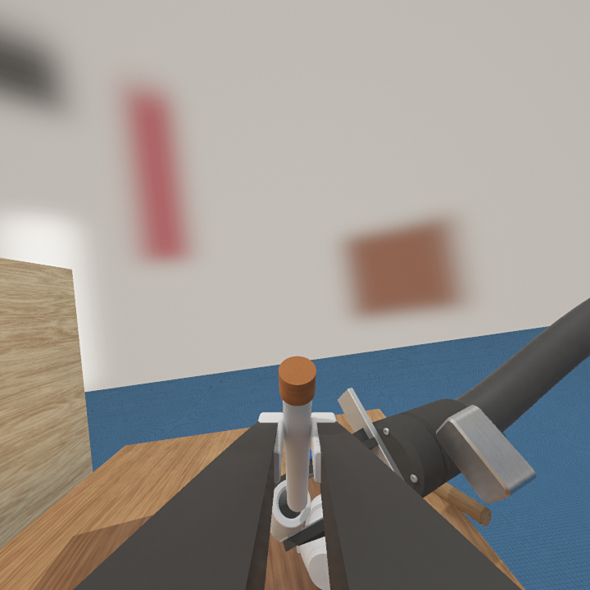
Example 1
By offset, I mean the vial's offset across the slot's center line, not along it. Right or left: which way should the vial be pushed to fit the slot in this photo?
It should be pushed to the left.
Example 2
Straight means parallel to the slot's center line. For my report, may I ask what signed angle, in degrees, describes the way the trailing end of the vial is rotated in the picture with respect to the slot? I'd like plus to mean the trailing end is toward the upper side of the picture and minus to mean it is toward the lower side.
+10°
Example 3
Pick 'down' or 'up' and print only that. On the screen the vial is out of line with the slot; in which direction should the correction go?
up
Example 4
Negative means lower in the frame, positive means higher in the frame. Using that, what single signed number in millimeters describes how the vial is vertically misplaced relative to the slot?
-1.8 mm
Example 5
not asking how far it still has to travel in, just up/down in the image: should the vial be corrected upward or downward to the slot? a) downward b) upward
b
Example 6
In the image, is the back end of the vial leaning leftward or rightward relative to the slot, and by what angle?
Leftward, 5°
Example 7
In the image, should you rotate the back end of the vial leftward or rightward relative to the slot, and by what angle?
Rightward, 5°
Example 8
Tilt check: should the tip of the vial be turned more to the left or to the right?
left
